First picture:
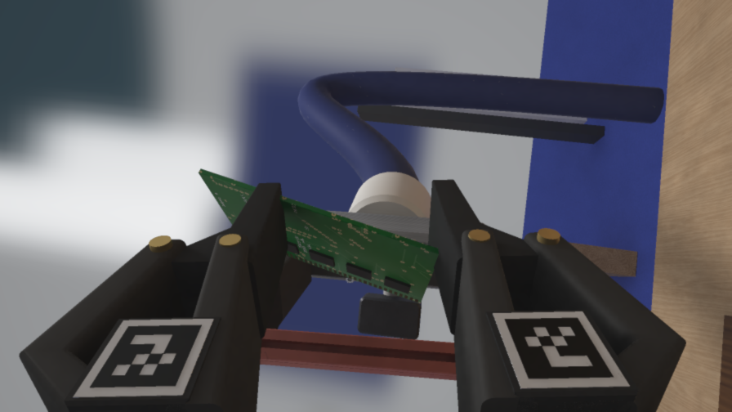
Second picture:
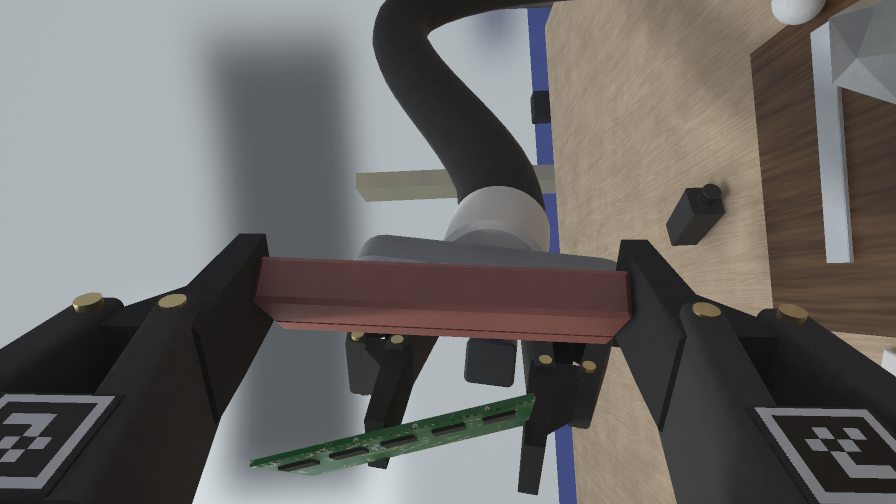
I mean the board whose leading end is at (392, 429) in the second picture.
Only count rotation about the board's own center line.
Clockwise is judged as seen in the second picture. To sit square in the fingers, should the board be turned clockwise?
Yes

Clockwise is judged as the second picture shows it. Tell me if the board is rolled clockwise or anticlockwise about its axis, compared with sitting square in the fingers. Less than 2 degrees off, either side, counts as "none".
Anticlockwise

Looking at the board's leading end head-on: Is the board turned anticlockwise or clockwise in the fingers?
Anticlockwise
